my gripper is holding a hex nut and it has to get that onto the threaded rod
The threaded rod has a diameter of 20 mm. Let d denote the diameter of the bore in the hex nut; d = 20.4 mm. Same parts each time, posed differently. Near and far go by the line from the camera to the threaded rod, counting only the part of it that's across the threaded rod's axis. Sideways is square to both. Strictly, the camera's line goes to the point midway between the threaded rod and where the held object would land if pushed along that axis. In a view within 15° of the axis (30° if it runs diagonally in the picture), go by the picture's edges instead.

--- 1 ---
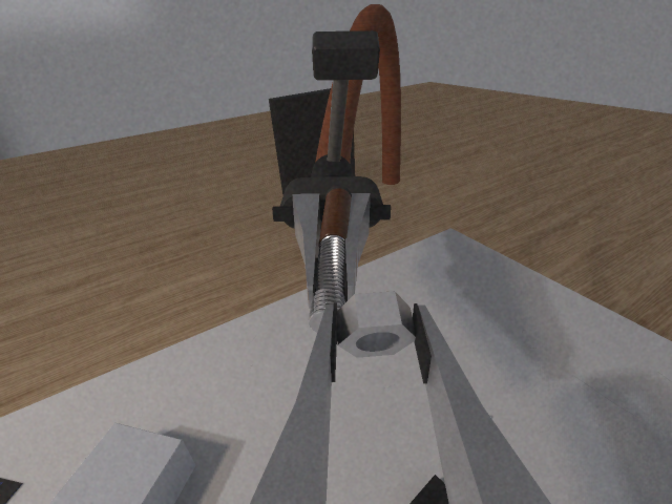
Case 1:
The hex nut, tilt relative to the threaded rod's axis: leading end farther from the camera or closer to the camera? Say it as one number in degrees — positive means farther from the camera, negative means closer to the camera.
-13
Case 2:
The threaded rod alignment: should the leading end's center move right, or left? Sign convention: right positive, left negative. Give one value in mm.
-23.5
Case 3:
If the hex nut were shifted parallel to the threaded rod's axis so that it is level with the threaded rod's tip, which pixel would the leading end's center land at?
(372, 299)
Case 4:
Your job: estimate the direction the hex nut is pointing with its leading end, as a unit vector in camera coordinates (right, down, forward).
[-0.08, -0.78, 0.62]
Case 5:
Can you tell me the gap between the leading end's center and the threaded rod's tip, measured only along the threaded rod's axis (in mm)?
6.8 mm

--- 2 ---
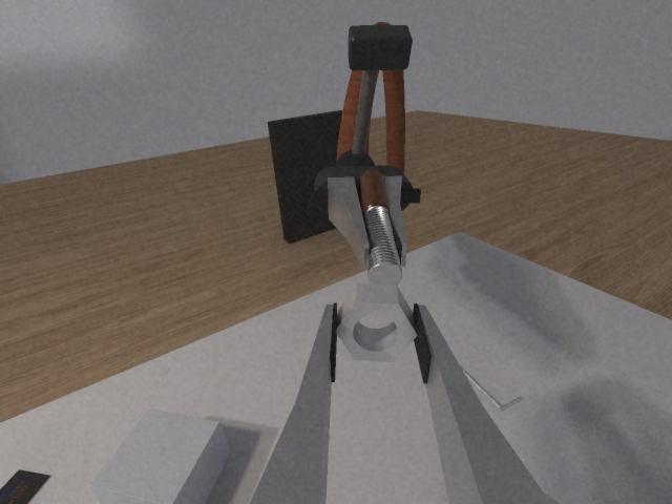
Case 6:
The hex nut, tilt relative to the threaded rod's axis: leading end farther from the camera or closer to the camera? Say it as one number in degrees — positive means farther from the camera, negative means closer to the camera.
9
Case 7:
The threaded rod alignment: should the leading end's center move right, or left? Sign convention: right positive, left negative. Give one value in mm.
7.2
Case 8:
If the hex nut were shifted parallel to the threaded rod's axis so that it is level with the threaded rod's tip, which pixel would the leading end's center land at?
(372, 273)
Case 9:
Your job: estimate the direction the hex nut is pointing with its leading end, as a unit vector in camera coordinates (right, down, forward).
[0.09, -0.43, 0.90]
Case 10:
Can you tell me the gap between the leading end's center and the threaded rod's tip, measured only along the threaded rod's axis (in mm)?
30.8 mm

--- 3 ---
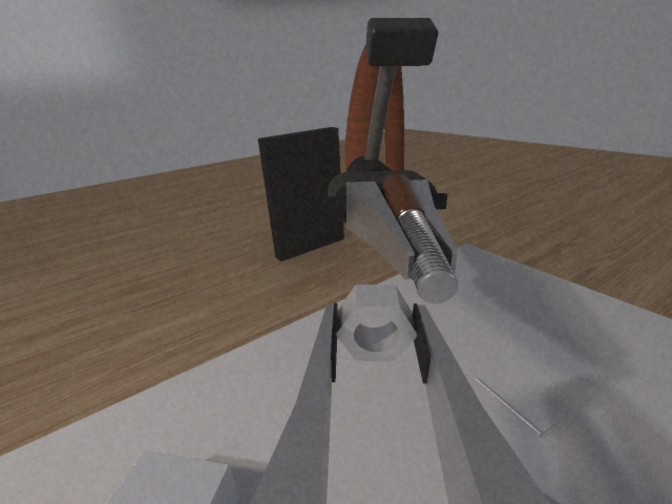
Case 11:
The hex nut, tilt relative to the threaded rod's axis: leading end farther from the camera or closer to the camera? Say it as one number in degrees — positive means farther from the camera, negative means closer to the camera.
3
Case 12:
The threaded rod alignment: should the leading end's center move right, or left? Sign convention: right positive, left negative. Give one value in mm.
32.2
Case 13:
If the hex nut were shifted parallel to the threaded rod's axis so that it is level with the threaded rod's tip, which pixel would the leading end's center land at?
(374, 309)
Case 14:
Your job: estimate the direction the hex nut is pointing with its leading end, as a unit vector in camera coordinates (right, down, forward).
[0.03, -0.49, 0.87]
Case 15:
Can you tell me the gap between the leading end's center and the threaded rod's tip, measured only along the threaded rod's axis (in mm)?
1.2 mm

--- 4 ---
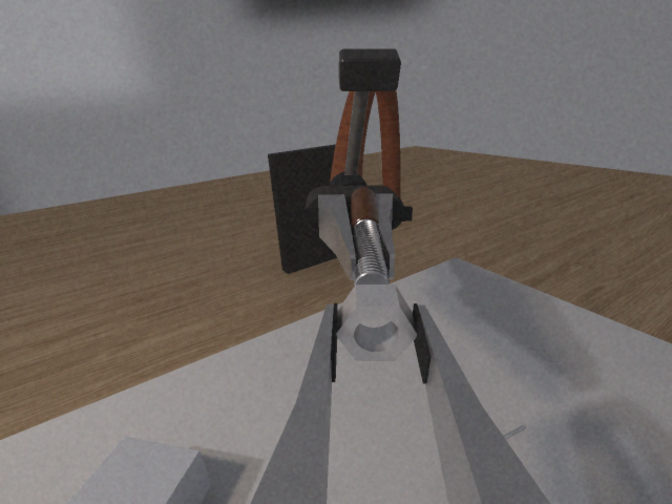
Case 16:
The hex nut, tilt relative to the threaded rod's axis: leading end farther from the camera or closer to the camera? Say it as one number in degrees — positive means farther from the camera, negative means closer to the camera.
0
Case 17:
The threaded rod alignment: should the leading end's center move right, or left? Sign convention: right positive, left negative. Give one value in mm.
0.0
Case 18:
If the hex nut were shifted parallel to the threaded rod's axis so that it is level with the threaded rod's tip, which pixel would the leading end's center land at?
(371, 287)
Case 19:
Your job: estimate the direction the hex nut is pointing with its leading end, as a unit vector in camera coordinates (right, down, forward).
[0.03, -0.49, 0.87]
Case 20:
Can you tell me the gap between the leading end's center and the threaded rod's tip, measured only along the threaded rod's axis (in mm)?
20.4 mm

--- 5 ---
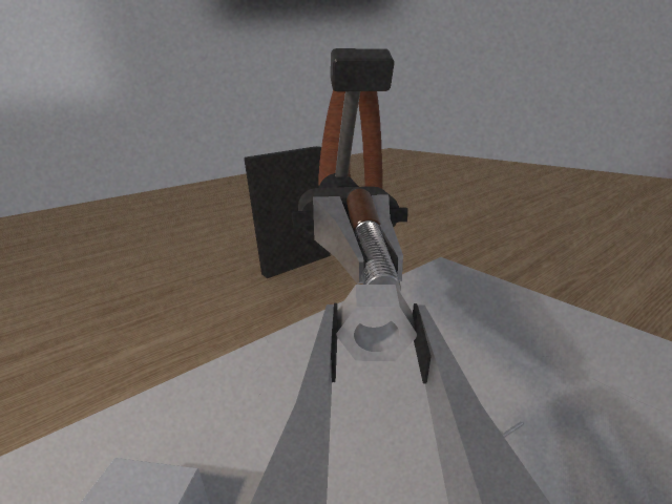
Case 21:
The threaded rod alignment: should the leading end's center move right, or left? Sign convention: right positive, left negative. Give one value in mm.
6.8
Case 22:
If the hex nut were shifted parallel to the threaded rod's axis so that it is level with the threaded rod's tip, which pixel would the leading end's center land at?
(370, 293)
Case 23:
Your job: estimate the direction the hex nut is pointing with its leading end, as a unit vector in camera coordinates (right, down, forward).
[0.03, -0.49, 0.87]
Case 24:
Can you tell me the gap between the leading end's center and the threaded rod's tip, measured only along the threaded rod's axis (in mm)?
15.2 mm

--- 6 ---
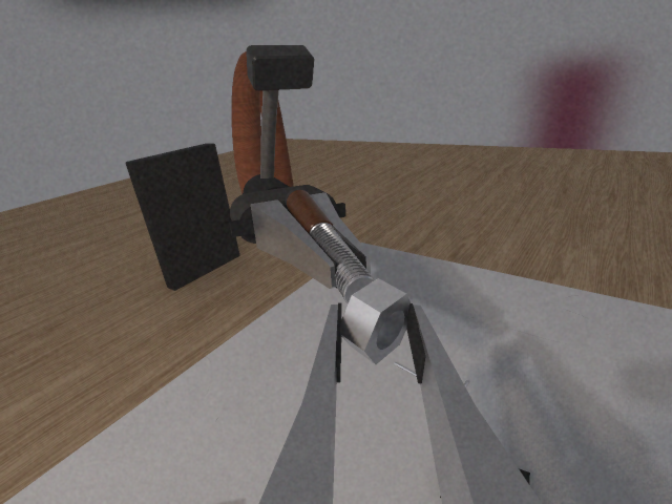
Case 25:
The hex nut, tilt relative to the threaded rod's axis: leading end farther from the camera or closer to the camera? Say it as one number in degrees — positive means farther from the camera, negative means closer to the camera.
-14
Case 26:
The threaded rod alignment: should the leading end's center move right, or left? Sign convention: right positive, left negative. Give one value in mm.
4.7
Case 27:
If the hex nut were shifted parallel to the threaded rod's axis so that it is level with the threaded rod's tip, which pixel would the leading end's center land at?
(350, 292)
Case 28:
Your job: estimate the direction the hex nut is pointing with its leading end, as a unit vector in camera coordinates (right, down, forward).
[-0.70, -0.38, 0.61]
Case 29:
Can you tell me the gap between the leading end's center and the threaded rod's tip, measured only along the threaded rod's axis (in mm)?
17.2 mm

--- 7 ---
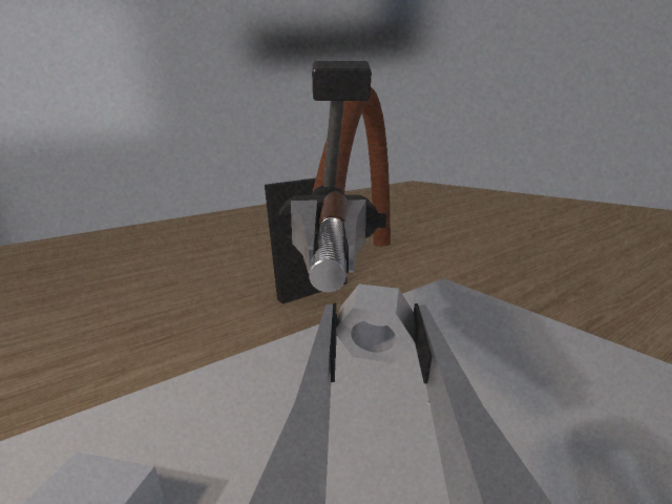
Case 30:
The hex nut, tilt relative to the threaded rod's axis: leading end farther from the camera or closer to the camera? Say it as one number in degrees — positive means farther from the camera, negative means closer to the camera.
-10
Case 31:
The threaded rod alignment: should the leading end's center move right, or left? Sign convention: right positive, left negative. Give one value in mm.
-25.1
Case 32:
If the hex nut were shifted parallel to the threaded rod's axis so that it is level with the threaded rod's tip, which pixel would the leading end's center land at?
(375, 294)
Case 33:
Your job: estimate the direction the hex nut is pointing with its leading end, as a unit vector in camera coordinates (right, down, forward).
[0.21, -0.56, 0.80]
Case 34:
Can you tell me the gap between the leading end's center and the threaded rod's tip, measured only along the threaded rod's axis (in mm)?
15.6 mm

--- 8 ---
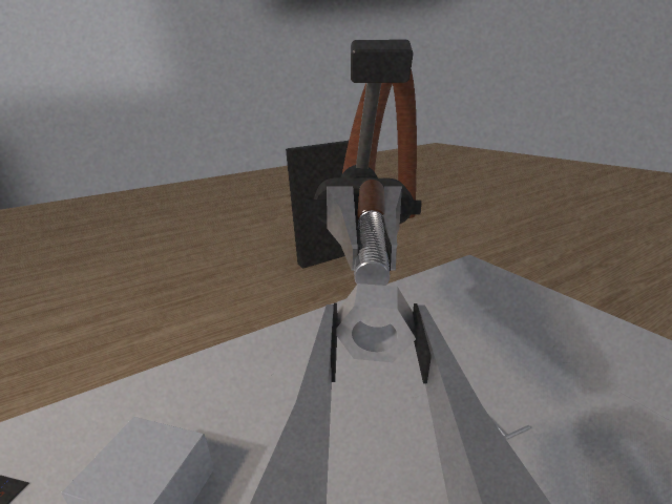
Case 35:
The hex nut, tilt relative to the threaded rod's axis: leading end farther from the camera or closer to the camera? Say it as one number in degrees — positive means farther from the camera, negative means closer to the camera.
0
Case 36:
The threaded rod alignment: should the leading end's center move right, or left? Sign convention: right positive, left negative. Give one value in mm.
-2.0
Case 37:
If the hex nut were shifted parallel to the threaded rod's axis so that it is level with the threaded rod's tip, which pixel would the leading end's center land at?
(375, 284)
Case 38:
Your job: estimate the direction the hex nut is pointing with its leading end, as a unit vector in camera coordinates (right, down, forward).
[0.14, -0.50, 0.85]
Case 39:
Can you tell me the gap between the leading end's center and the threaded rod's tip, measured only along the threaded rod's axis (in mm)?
23.2 mm
